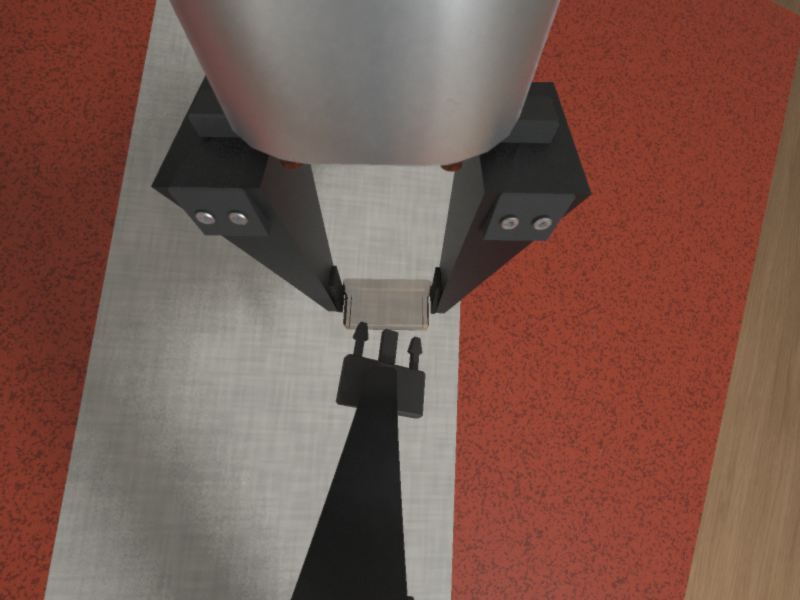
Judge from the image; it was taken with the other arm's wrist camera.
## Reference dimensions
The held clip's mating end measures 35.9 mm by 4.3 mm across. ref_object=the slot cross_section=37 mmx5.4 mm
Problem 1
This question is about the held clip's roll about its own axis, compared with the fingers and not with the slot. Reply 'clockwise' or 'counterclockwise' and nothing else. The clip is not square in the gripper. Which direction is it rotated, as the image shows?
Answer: clockwise
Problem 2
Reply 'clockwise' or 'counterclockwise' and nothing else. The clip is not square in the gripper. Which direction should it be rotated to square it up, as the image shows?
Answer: counterclockwise
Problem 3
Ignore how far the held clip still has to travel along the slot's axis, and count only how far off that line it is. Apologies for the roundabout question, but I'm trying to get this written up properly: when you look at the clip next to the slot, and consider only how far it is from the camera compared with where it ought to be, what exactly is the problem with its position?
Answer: It's too close to the camera
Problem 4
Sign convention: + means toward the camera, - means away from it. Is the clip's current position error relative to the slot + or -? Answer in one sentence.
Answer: The error is +.
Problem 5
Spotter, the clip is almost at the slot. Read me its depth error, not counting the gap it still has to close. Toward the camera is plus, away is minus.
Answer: +3.2 mm
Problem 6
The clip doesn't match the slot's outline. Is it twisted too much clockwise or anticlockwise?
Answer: clockwise
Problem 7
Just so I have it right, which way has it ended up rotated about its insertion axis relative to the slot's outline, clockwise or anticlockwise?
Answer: Clockwise
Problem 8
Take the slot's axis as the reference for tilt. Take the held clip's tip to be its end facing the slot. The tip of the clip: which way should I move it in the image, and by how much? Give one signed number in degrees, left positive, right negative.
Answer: 5°
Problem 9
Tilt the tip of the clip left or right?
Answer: Left
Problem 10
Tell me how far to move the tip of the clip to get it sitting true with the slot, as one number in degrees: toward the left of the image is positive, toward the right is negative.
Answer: 5°
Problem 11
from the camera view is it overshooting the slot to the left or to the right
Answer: to the right
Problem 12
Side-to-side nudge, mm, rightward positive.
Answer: -2.0 mm
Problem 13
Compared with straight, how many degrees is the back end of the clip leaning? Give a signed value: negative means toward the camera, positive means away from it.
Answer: -9°
